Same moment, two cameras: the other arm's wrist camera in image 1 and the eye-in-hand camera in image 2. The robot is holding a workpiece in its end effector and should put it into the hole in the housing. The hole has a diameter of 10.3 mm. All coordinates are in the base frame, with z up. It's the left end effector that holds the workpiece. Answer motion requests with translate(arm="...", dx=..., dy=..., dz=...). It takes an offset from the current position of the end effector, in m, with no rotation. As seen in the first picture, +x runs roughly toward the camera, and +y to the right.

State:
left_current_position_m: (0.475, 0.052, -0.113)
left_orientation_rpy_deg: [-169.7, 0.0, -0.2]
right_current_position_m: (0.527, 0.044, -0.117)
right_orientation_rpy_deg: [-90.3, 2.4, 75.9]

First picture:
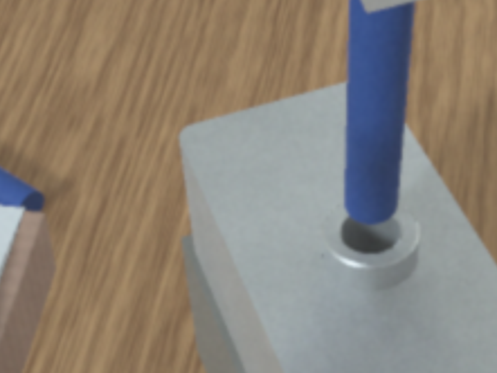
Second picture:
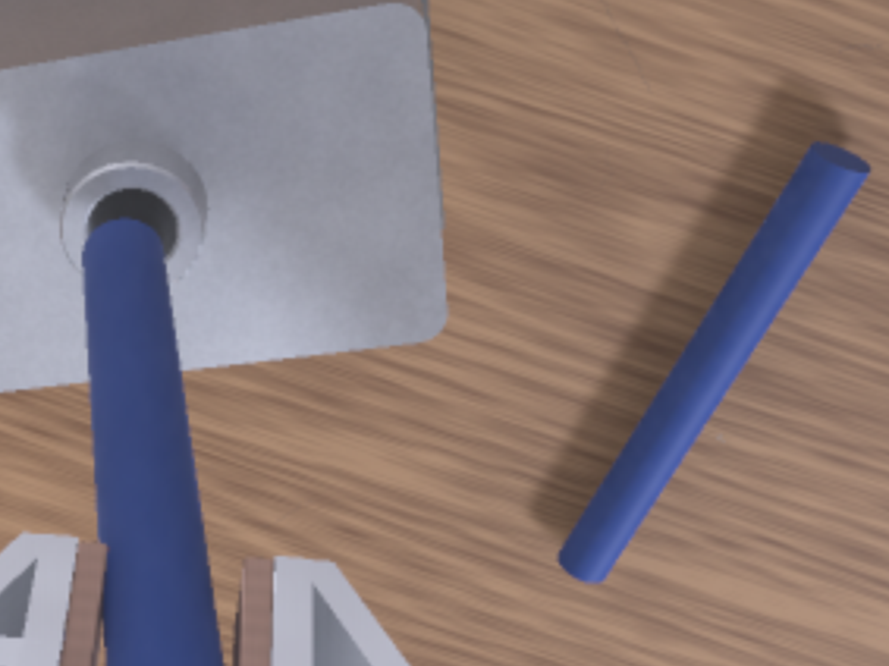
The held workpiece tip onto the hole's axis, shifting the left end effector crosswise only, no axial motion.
translate(arm="left", dx=0.000, dy=0.000, dz=0.000)
